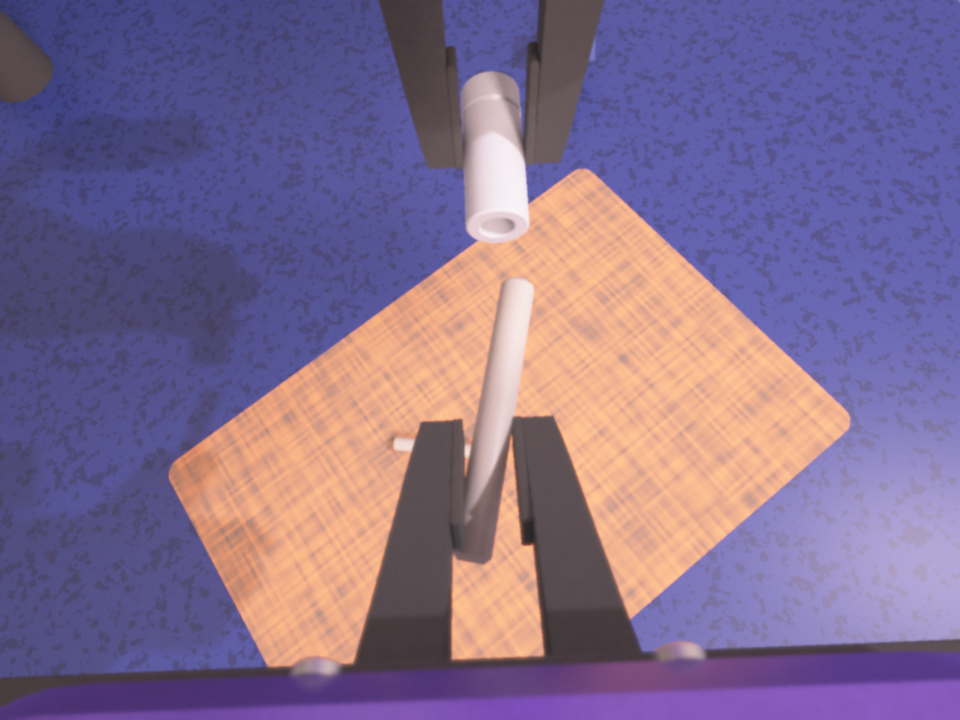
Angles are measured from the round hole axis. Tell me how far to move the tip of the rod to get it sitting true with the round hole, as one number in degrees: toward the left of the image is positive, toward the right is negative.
12°

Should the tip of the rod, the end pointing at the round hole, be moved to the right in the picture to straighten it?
No

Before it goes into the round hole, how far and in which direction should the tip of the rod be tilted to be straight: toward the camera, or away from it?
6° toward the camera

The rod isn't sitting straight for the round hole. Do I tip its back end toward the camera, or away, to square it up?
Away

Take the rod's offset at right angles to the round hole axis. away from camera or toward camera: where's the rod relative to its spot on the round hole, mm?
away from camera, 0.7 mm

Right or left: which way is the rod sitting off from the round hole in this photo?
right
